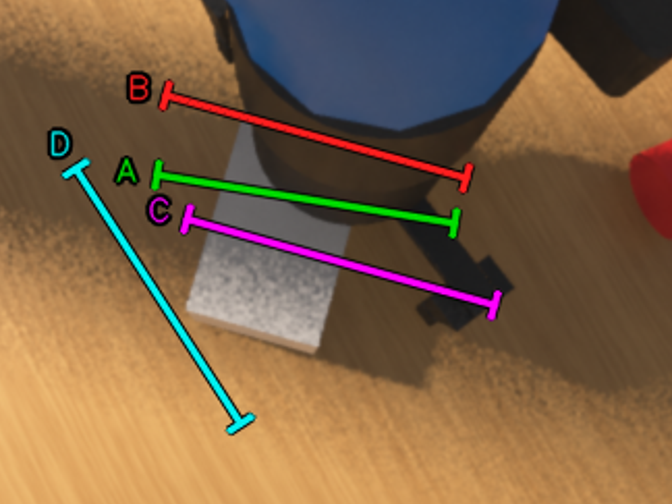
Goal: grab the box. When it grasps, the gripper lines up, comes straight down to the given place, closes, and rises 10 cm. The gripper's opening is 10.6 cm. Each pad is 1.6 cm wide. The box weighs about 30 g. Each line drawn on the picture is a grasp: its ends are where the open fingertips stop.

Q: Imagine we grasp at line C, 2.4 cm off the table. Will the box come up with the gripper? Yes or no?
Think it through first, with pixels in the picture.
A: Open fingertips: (187, 219) and (494, 305)
Way in: clear.
The fingers overlap it by 1.6 cm from their tips.
Width at the pads: 4.3 cm
Once gripped, the pads press on it head-on.
Weight: about 30 g
Center of mass: (280, 236), 0.4 cm horizontally from the middle of where it's gripped
The pads can hold that.
Answer: Yes
